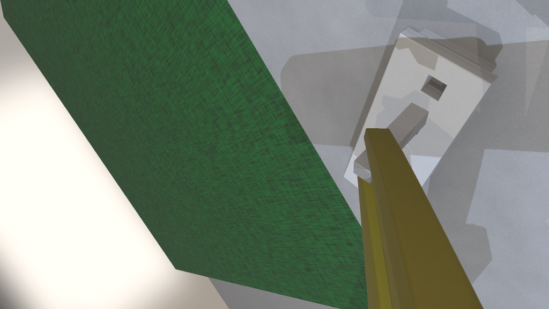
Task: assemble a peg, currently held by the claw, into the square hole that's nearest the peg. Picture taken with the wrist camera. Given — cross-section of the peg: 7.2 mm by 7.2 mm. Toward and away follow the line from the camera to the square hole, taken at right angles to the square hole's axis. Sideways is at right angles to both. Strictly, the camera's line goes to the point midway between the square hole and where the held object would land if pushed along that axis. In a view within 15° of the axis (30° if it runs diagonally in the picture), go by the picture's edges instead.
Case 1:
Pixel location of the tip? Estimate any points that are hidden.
[418, 113]

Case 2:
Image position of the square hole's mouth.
[433, 88]

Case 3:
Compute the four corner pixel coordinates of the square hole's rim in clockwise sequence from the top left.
[428, 74], [446, 85], [437, 101], [420, 90]

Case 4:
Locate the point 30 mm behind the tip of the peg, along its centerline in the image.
[369, 164]

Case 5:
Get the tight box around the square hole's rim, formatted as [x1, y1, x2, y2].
[420, 74, 446, 101]

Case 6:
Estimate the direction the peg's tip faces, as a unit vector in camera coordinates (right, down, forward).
[0.70, -0.63, 0.34]

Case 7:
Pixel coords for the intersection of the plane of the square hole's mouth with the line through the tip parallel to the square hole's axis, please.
[441, 93]

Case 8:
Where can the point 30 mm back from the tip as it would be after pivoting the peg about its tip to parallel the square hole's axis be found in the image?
[373, 153]

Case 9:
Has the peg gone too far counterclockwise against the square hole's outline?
Yes

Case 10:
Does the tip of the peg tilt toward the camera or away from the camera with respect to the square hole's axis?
toward

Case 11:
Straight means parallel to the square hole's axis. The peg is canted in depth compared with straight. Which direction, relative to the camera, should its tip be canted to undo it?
Away from the camera

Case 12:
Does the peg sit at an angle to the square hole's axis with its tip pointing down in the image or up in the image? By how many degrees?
up, 4.1 degrees

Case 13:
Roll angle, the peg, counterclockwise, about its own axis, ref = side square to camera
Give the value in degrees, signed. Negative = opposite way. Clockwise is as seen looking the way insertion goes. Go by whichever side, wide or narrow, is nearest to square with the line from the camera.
+19.2
